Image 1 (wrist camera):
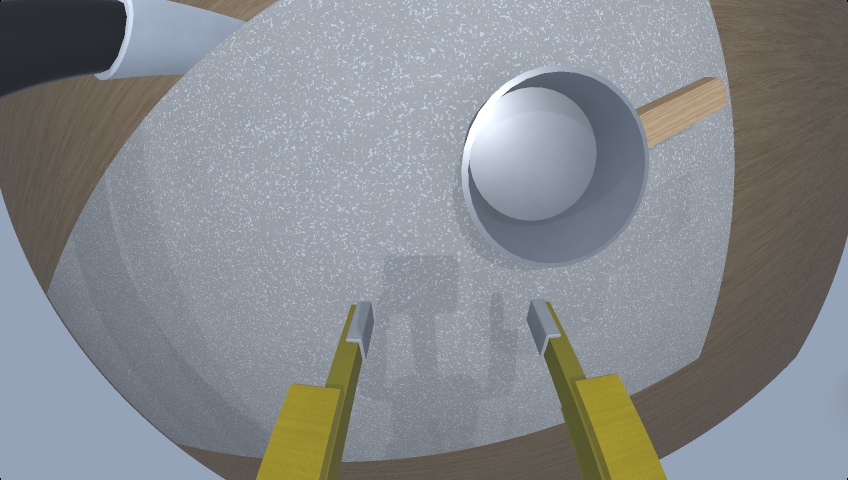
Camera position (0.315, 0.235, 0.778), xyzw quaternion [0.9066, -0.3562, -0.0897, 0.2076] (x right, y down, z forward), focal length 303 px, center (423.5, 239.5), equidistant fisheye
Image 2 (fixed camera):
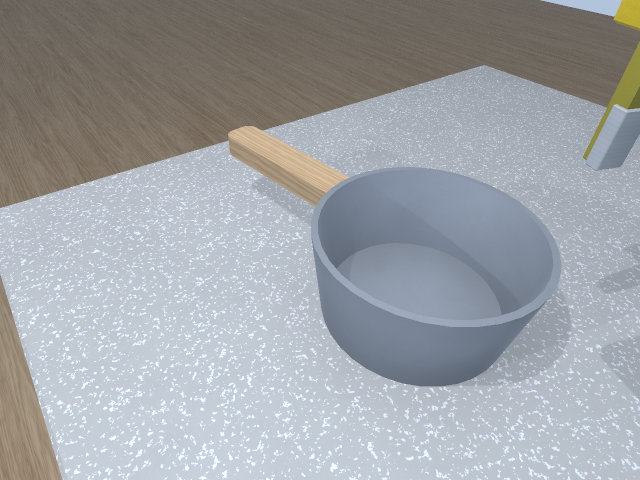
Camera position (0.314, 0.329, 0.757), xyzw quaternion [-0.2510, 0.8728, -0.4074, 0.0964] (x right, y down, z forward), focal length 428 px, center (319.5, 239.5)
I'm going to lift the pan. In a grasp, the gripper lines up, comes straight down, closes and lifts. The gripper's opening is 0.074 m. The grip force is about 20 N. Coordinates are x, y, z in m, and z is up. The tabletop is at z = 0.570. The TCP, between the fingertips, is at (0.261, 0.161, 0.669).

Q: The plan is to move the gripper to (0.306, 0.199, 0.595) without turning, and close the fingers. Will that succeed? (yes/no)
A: yes
